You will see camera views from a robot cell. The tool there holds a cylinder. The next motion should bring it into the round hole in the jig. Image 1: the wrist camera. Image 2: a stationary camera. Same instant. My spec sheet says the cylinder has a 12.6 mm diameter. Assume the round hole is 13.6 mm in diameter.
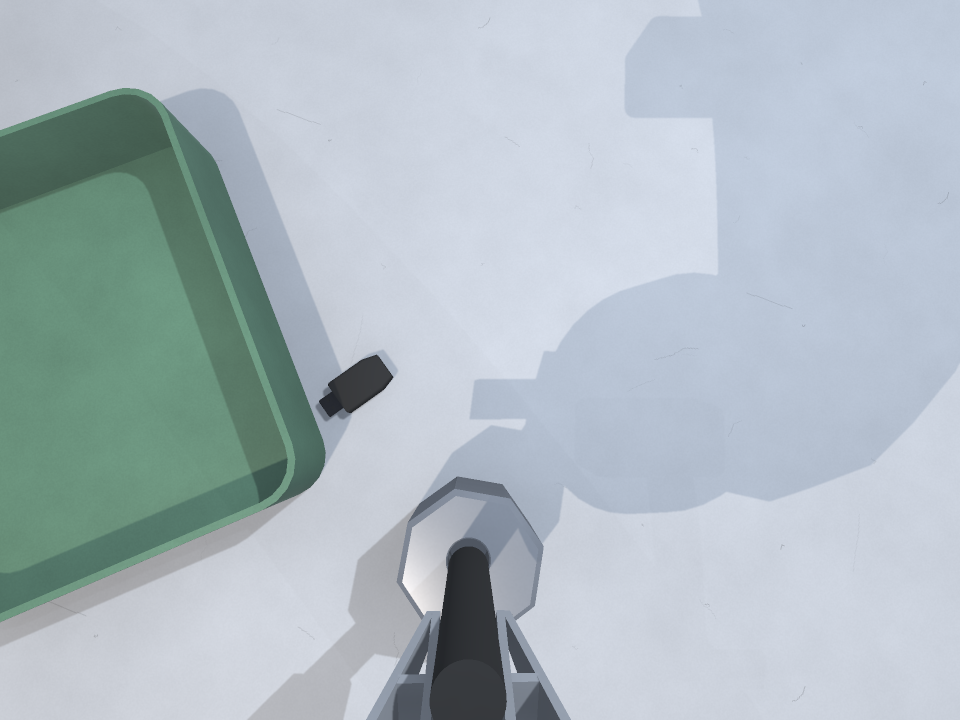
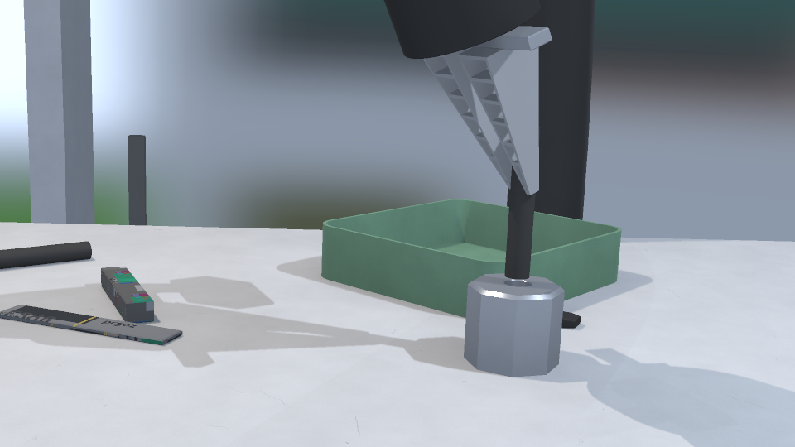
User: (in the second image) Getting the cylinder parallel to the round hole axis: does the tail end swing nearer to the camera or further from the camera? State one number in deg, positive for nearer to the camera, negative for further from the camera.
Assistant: 0

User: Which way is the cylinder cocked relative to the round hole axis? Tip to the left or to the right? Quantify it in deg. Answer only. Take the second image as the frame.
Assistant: 0 degrees

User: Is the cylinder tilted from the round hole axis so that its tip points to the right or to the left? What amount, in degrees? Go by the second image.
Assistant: 0 degrees

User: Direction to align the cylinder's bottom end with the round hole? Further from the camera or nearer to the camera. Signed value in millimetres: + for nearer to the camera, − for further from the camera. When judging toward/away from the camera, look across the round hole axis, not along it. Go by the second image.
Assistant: -0.5
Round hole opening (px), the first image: (468, 560)
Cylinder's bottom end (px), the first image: (468, 567)
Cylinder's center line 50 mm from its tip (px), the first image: (468, 633)
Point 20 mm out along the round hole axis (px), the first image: (468, 580)
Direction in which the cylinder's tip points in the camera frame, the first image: [-0.02, 0.12, 0.99]
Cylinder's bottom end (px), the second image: (516, 276)
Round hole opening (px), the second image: (518, 283)
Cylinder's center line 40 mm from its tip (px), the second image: (522, 198)
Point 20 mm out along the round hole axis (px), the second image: (520, 244)
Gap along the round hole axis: 3.7 mm
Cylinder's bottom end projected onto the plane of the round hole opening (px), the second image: (516, 283)
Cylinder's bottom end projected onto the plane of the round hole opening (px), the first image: (468, 563)

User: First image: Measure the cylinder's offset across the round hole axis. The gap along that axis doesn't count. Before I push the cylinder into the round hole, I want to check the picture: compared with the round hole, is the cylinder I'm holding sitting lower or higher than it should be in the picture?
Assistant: lower
